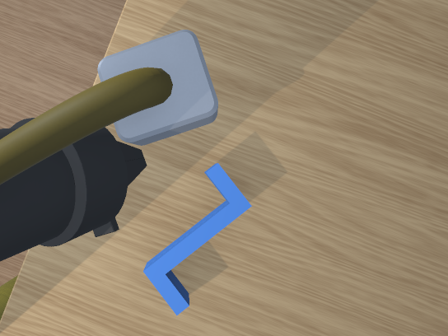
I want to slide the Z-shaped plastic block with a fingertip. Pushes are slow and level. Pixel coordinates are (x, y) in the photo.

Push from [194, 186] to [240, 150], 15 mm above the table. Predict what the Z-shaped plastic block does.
It slides, and turns clockwise by about 20° (seen from above).
